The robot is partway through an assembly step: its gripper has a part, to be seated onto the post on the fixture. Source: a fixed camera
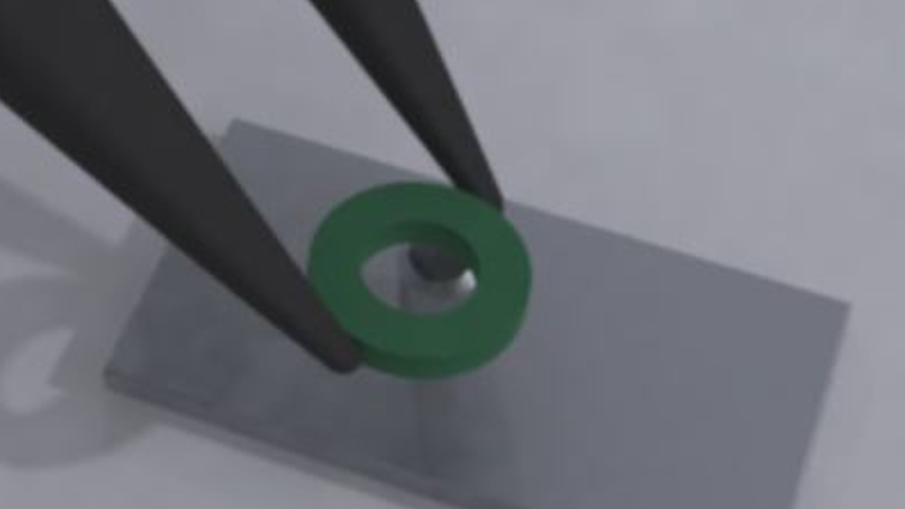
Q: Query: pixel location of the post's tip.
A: (441, 254)

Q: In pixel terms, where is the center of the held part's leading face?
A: (417, 289)

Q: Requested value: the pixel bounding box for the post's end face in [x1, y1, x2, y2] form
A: [408, 226, 473, 282]

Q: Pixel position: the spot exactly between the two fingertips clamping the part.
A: (427, 290)

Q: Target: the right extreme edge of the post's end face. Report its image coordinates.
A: (473, 254)

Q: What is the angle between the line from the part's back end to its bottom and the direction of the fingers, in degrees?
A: 52

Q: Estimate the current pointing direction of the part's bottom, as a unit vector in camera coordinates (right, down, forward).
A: [-0.07, 0.75, 0.66]

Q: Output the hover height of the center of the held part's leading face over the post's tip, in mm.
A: 11

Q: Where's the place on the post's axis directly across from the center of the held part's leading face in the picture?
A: (440, 218)

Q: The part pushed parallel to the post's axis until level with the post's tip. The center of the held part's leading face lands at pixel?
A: (417, 324)

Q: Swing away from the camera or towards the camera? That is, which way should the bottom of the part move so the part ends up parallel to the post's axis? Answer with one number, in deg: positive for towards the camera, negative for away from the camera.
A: -7

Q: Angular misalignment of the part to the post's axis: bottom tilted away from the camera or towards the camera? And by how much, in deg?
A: 7 degrees towards

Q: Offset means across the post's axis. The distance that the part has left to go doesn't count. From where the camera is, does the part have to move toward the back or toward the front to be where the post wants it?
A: back

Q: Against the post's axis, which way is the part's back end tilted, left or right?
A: Right

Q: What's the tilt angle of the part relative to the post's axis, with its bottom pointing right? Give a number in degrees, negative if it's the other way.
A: -5

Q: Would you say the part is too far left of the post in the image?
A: Yes

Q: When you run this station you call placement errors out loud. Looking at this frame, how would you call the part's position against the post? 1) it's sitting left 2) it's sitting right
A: 1
